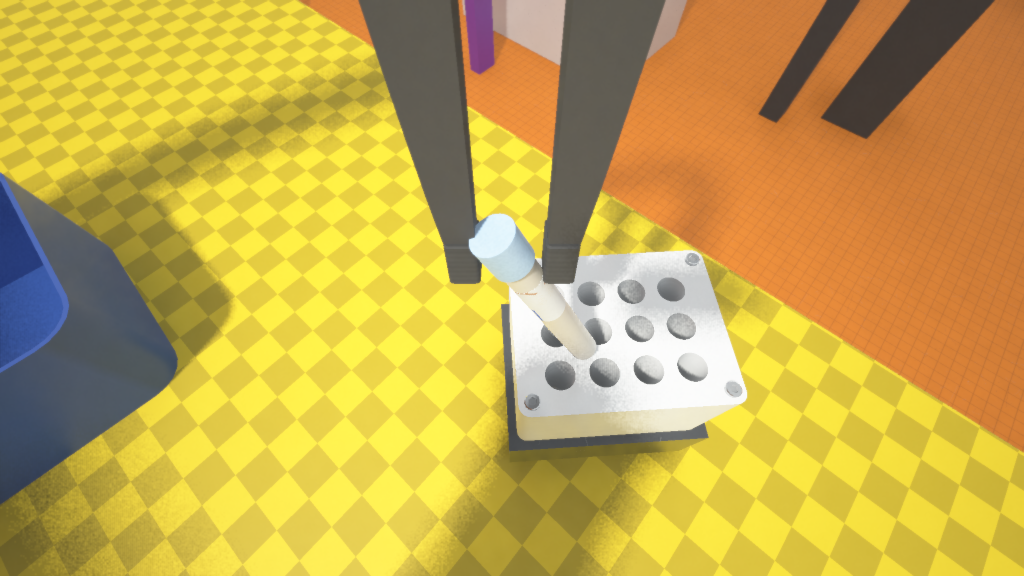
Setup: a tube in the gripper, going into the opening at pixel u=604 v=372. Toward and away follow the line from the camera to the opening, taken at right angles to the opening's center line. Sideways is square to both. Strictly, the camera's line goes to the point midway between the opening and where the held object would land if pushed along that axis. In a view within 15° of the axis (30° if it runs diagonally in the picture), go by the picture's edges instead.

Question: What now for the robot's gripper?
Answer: Swing the tube's upper end 20° right and 13° away from the camera, pivoting on its tip. Shift the tube 11.6 mm right and 3.7 mm toward the camera. Then push it straight in.

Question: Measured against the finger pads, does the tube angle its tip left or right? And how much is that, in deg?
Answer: Right, 24°
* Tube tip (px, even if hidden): (583, 347)
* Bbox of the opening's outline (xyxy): [589, 357, 620, 387]
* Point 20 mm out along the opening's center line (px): (615, 355)
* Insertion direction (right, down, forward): [0.00, 0.48, 0.88]
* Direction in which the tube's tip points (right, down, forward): [0.40, 0.44, 0.80]
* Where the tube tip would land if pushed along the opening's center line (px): (582, 351)
